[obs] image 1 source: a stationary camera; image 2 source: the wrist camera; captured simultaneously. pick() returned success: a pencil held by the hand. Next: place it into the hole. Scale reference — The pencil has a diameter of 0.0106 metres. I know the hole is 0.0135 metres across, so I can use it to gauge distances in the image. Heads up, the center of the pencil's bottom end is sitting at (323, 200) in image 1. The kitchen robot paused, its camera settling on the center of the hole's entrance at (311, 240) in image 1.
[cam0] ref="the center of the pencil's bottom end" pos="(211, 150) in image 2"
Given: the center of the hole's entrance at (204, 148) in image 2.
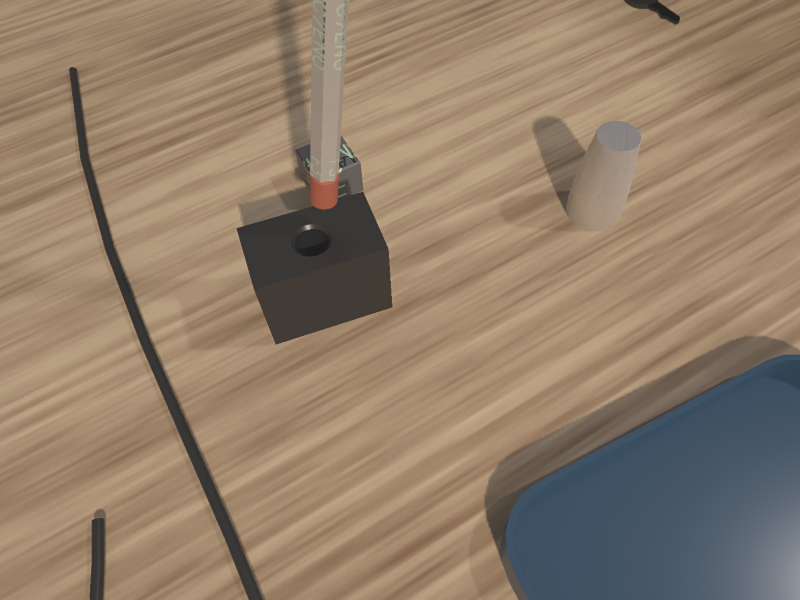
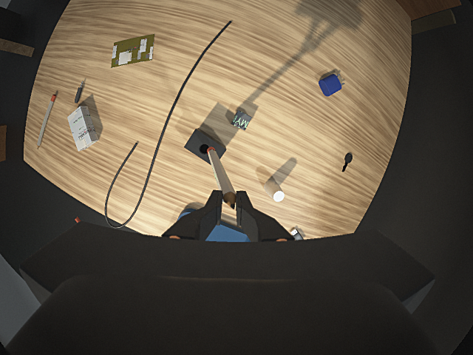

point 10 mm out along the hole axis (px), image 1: (307, 224)
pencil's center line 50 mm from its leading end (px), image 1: (327, 89)
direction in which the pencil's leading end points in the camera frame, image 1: [-0.11, 0.57, 0.81]
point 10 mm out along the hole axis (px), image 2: (204, 149)
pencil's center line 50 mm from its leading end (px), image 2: (215, 161)
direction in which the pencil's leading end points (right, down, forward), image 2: [-0.20, -0.32, 0.93]
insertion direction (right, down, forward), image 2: [-0.07, -0.23, 0.97]
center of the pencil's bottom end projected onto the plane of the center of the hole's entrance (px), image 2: (211, 149)
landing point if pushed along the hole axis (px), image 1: (327, 224)
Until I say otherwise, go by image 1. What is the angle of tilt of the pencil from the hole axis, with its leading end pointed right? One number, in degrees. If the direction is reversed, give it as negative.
-9
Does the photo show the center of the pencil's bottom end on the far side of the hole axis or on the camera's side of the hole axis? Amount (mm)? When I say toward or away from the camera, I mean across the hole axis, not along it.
far side, 6.2 mm
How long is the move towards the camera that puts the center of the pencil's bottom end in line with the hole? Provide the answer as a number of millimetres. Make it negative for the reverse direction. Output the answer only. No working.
6.2
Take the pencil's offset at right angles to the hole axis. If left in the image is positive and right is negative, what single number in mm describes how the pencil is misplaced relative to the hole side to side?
-7.6 mm
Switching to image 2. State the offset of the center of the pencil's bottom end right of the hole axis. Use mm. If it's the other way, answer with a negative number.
9.8
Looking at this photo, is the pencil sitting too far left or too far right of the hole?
It's sitting too far right.
